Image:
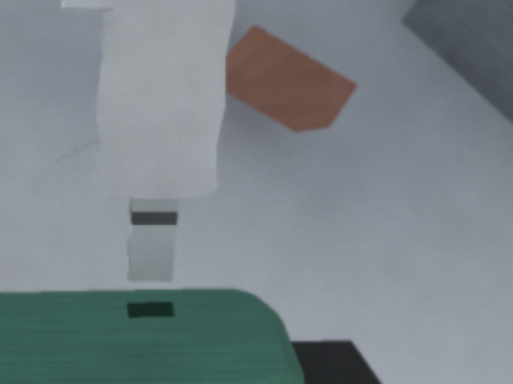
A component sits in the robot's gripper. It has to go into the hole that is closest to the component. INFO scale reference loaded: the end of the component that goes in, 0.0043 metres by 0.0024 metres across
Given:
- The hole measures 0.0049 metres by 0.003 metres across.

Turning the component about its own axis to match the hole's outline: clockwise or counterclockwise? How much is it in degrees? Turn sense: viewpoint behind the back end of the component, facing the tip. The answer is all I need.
0 degrees

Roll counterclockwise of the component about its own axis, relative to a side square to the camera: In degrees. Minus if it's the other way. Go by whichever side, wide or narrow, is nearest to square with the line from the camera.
7

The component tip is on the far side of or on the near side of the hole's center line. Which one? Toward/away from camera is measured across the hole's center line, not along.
Near side

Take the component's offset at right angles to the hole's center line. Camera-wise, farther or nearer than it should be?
Nearer

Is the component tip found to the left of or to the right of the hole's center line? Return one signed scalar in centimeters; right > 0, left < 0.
-0.03

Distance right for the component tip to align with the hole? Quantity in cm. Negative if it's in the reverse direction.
0.03

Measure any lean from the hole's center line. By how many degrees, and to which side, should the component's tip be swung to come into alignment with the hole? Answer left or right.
2 degrees, right

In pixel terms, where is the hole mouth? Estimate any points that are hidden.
(150, 309)

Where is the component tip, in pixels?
(149, 275)

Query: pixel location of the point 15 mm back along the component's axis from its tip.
(158, 133)

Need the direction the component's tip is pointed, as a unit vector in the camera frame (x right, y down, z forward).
[-0.02, 0.86, 0.51]

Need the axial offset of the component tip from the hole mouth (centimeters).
0.63

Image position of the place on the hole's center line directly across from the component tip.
(152, 256)

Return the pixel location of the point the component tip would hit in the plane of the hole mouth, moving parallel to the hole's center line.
(147, 330)
